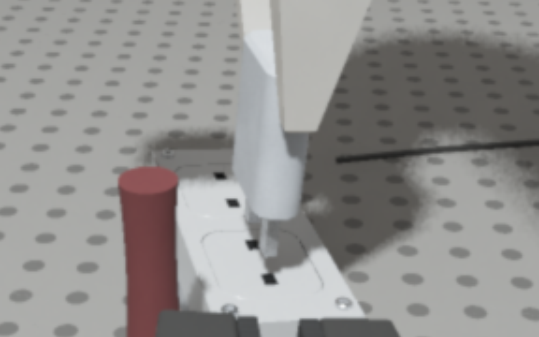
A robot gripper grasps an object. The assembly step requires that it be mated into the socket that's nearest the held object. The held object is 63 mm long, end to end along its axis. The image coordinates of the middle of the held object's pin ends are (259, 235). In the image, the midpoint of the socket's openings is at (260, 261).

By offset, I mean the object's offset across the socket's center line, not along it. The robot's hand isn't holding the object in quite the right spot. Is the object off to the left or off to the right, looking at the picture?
It's off to the left.
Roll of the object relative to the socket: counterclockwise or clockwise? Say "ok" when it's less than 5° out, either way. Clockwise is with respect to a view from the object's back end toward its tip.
ok
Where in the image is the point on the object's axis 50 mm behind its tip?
(275, 92)
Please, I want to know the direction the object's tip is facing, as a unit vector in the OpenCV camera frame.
[-0.10, 0.87, 0.49]
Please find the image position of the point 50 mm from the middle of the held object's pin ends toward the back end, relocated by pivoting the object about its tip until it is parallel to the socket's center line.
(275, 92)
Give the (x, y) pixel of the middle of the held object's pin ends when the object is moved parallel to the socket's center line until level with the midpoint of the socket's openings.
(256, 259)
